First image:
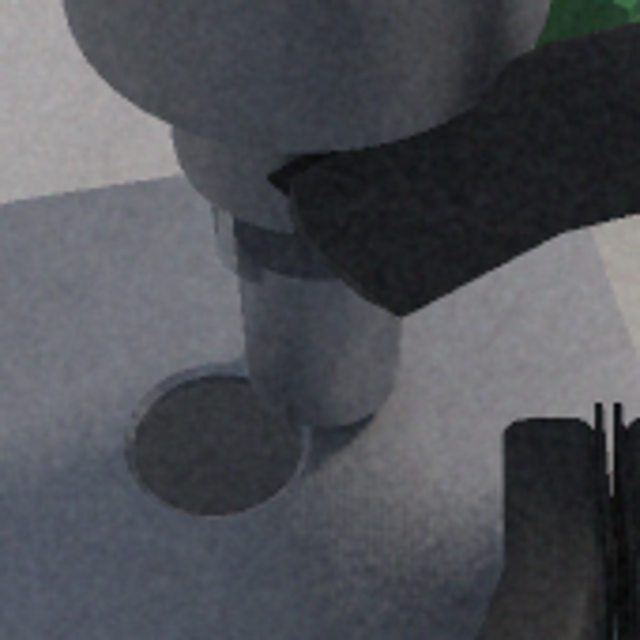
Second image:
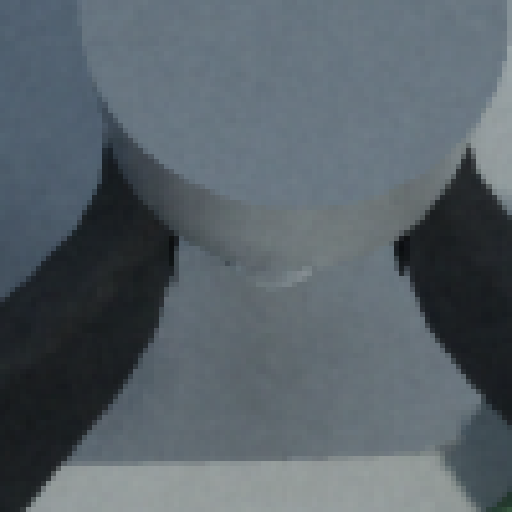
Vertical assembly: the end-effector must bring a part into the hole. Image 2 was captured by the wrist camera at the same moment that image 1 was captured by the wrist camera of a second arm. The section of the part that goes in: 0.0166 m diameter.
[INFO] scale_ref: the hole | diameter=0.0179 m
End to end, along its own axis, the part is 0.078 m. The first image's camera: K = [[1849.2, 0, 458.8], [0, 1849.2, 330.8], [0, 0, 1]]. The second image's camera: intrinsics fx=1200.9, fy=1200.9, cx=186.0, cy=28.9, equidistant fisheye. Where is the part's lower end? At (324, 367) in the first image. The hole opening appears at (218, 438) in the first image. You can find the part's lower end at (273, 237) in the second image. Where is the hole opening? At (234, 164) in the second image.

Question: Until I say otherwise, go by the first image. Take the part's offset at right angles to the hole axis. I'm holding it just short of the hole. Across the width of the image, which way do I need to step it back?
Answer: To the left.

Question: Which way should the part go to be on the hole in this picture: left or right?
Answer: left

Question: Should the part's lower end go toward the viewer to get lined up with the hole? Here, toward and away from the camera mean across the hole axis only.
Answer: yes
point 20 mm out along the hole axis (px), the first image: (203, 325)
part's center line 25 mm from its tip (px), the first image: (318, 217)
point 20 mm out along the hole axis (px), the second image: (234, 116)
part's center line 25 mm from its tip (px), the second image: (278, 184)
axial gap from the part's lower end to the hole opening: 2 mm
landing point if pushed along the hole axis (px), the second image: (273, 240)
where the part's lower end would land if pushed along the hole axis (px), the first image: (325, 375)
